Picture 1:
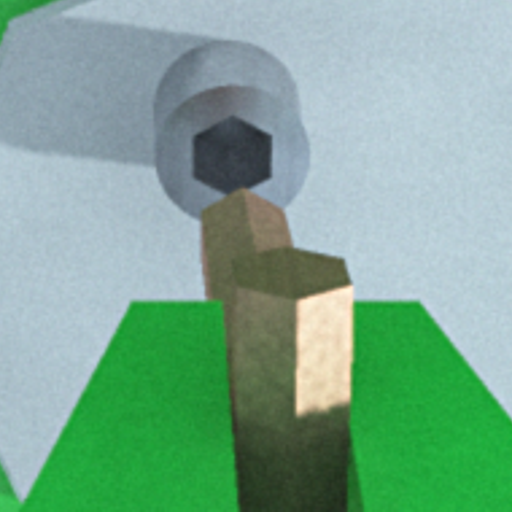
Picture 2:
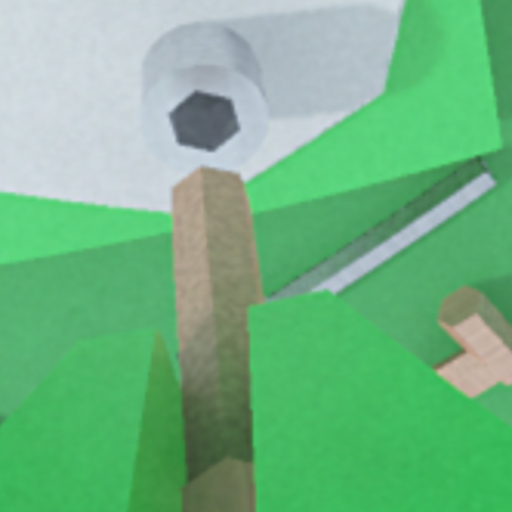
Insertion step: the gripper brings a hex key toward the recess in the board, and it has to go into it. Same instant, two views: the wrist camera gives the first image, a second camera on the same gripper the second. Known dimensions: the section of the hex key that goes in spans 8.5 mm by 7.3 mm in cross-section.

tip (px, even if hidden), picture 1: [241, 230]
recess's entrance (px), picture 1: [232, 157]
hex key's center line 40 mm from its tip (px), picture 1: [286, 468]
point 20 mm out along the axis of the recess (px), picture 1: [244, 260]
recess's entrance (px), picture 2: [204, 121]
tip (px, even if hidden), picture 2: [210, 192]
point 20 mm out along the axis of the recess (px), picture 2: [213, 223]
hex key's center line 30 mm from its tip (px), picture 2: [233, 420]
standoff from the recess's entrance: 14.5 mm
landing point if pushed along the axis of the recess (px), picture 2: [203, 121]
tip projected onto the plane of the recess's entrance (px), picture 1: [233, 157]
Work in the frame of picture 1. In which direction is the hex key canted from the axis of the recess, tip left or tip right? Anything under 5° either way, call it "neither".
neither
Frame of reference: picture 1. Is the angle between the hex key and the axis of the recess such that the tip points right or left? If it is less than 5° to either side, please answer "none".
none
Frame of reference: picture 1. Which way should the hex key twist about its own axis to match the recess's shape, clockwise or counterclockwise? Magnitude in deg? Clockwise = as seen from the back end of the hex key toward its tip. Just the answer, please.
0°
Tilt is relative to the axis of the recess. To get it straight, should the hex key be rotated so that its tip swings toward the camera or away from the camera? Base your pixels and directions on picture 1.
Toward the camera
